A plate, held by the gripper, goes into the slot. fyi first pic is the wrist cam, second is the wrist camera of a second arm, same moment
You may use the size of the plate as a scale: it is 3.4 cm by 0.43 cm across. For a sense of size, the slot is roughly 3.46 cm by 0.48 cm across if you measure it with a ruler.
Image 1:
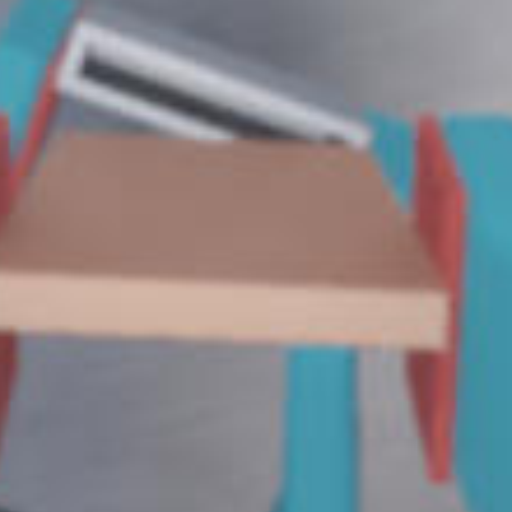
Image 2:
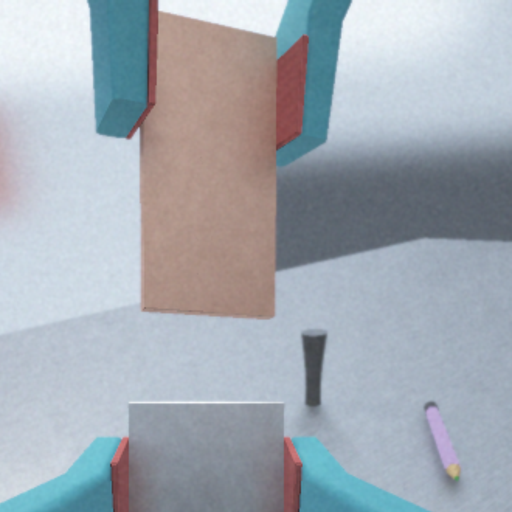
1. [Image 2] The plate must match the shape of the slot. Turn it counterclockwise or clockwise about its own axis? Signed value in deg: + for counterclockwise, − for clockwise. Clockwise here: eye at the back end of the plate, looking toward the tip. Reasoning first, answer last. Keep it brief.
Across its tip, its midline runs from [142, 310] to [271, 318]
Matched to the slot, that would run from [141, 314] to [277, 314]
So it's rolled about 18° counterclockwise
Answer: -18
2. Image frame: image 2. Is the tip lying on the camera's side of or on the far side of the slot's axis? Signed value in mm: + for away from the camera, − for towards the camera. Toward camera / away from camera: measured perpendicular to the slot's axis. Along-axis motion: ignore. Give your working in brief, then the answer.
Tip at [209, 314], slot at [206, 402]
Gap along the axis ≈ 21.8 mm
Pushed straight in, it lands at [209, 402]
Its miss has a component of 0.5 px towards the camera
Scale that way ≈ 0.22 px/mm
Offset = 0.5 / 0.22 = 2.3 mm
Answer: -2.3
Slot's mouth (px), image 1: [214, 109]
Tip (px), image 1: [213, 157]
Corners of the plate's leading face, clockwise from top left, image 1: [59, 131], [367, 145], [365, 183], [58, 169]
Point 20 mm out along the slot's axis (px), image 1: [214, 132]
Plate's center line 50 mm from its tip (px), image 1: [212, 254]
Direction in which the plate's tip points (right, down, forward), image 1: [-0.01, -0.20, 0.98]
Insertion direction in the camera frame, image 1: [-0.01, -0.20, 0.98]
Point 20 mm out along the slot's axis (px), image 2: [206, 323]
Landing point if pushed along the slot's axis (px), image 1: [213, 129]
